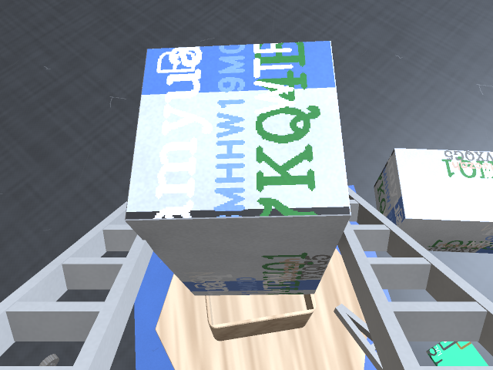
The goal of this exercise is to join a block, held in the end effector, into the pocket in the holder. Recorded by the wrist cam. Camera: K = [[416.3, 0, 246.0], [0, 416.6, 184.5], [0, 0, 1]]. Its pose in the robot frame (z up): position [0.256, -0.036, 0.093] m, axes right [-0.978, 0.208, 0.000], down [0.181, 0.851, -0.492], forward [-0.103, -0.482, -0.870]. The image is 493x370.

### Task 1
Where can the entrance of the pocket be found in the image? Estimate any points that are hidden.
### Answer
(254, 267)

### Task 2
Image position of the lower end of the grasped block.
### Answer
(253, 237)

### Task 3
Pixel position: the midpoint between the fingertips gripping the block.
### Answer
(246, 178)

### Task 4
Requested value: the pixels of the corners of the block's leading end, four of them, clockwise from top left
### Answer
(200, 188), (306, 185), (314, 294), (194, 295)

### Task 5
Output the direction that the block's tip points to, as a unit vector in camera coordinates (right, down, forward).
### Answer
[0.06, 0.42, 0.90]

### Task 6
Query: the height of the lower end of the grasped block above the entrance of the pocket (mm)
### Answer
40 mm

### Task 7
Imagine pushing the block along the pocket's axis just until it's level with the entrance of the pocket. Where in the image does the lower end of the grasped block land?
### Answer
(252, 269)

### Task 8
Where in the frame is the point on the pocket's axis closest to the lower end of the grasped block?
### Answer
(256, 235)

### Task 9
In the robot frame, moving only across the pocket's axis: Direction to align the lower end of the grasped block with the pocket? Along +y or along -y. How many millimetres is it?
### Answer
-y, 1 mm

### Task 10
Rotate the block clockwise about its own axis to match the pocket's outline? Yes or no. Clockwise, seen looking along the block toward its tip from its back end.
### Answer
No

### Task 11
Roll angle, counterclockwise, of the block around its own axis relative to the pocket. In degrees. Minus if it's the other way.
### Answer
-9

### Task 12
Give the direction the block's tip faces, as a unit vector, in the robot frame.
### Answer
[-0.07, -0.06, -1.00]

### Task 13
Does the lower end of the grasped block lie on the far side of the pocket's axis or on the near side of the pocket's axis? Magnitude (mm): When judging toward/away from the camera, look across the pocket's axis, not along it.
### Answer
Near side, 1 mm

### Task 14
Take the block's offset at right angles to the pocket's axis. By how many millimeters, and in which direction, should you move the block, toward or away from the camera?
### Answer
1 mm away from the camera

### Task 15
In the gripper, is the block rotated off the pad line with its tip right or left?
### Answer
Right

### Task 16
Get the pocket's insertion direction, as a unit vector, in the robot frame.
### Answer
[0.00, 0.00, -1.00]

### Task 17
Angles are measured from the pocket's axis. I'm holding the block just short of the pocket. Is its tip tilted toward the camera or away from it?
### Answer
Away from the camera.

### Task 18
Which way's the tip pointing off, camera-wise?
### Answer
Away from the camera.
